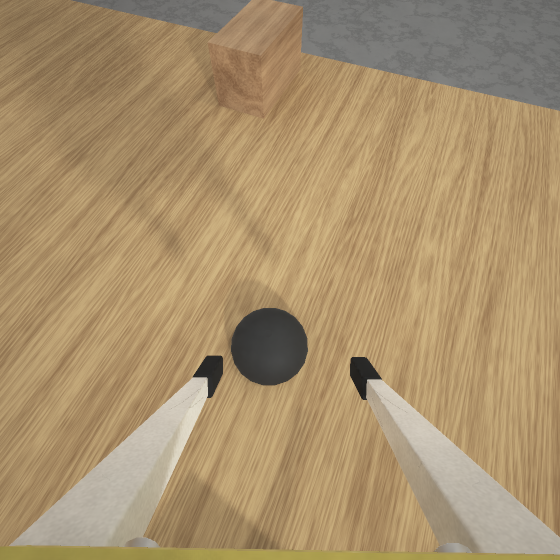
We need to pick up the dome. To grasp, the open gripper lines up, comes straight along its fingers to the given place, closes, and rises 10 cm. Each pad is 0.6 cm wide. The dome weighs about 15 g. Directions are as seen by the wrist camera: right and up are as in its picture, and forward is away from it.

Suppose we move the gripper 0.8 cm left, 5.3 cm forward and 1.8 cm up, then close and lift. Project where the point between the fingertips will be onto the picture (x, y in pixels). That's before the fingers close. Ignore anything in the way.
(270, 310)

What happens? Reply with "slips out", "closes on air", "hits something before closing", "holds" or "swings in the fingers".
slips out
